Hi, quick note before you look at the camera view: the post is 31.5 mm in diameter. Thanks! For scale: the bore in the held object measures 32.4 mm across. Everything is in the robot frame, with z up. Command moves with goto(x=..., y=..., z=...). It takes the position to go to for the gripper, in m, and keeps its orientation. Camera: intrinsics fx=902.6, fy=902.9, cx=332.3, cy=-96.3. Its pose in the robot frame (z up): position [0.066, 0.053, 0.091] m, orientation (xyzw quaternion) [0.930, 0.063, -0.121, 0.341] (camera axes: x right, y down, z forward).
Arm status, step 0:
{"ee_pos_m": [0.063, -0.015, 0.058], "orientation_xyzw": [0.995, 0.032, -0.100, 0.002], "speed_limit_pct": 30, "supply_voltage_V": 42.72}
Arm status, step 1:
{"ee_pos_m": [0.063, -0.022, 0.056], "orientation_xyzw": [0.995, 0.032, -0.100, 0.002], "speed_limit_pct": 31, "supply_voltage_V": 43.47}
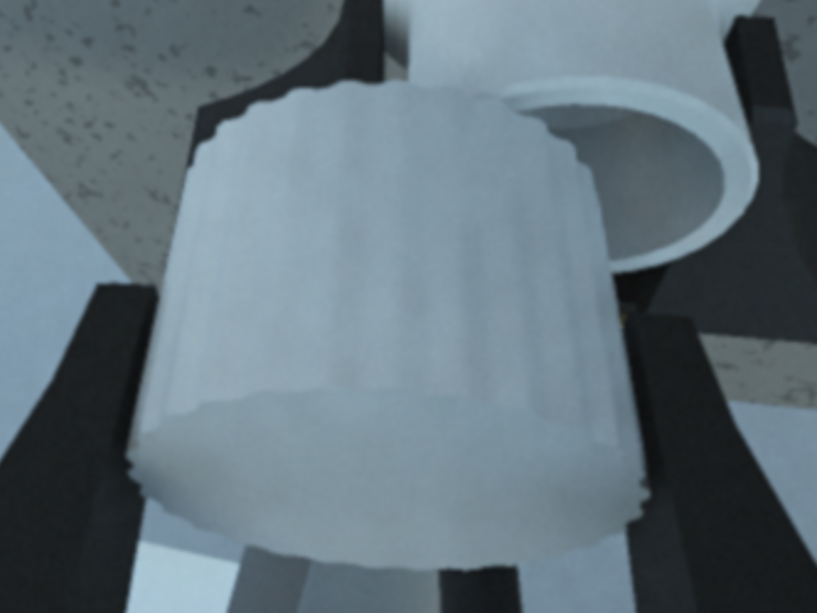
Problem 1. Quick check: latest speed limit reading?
31%
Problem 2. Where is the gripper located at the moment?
[0.063, -0.022, 0.056]
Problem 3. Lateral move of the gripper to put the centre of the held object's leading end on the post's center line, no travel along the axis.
goto(x=0.080, y=-0.019, z=0.053)
